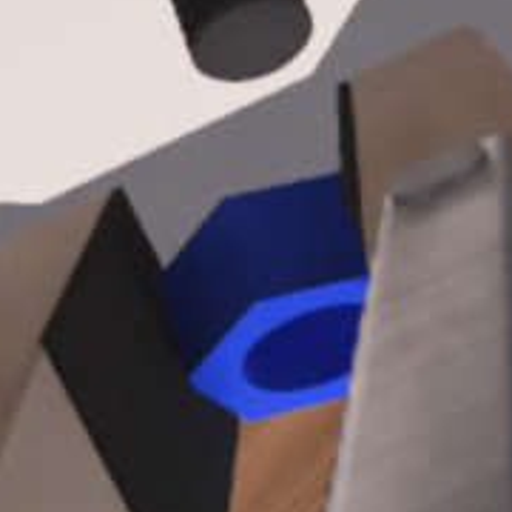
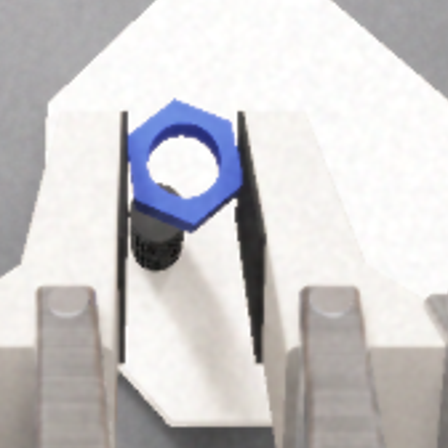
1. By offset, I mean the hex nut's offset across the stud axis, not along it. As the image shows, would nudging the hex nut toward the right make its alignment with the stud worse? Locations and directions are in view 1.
No

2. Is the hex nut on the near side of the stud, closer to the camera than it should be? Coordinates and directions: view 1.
No

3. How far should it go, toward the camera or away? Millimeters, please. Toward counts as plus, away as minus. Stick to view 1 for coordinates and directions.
+3.7 mm

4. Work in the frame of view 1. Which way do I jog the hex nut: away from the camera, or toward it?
toward
